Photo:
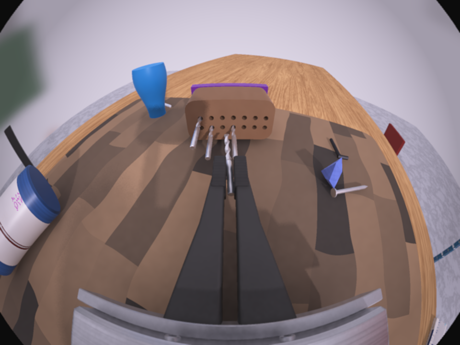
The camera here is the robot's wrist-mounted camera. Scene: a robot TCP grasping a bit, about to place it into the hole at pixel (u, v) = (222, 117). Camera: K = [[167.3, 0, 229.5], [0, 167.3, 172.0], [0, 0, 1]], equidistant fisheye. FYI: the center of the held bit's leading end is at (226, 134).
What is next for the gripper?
Tilt the bit's tail end 2.5 deg left, pivoting on its leading end. Move the bit 4 mm left and 4 mm closer to the camera. Then slide it straight in.
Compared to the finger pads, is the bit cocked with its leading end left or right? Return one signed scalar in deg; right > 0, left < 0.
-3.3
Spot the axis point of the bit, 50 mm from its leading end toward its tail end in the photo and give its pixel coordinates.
(230, 184)
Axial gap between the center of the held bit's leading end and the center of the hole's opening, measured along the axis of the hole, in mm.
21 mm
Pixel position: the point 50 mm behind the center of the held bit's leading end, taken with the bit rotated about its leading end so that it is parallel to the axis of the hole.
(226, 184)
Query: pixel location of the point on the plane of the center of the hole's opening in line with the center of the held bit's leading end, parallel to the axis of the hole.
(226, 122)
